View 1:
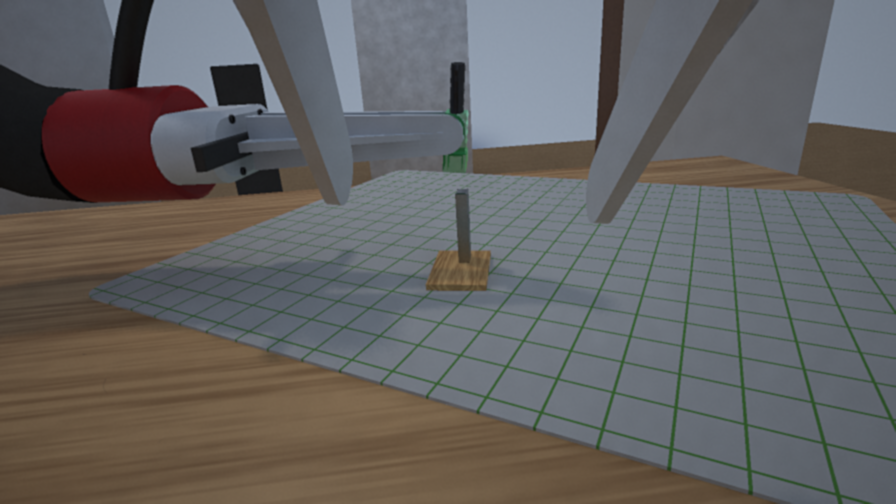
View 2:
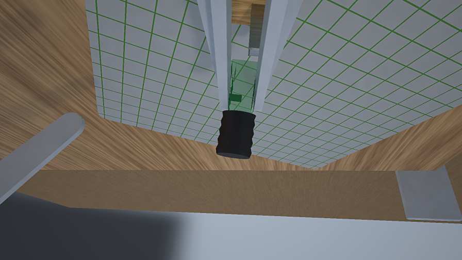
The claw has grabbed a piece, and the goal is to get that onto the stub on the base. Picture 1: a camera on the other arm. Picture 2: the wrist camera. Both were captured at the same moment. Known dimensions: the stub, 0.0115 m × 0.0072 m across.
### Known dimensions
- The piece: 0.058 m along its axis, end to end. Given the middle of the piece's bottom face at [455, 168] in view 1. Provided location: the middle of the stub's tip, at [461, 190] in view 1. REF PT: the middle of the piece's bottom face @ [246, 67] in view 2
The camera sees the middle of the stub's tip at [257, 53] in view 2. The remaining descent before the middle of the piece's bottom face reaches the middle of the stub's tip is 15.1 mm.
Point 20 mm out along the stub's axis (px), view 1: [460, 158]
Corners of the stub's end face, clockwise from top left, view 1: [457, 188], [468, 188], [466, 193], [455, 193]
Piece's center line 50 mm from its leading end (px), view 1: [457, 79]
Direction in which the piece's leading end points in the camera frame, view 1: [-0.02, 0.90, 0.43]
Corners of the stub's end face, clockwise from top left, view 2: [249, 48], [266, 50], [264, 57], [248, 56]
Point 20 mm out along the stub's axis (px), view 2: [256, 76]
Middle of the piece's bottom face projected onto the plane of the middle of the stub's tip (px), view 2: [247, 49]
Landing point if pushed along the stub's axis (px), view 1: [456, 193]

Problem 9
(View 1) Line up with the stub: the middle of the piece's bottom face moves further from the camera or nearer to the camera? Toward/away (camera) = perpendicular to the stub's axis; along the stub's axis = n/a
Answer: Further

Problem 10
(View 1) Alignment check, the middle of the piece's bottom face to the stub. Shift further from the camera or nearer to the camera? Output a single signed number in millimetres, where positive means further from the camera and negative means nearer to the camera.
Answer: +6.4

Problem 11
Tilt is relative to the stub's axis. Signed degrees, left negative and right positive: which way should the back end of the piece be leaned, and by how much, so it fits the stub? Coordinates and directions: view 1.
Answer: -4.5°

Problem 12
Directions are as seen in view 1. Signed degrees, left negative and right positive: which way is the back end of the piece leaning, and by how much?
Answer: +4.5°

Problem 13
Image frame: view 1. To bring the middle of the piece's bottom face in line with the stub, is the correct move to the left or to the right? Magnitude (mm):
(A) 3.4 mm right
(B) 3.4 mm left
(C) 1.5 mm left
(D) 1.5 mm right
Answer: A

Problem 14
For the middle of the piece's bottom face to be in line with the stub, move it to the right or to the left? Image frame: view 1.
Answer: Right

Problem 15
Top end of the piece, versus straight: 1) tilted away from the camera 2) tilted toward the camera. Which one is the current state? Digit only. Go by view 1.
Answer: 2
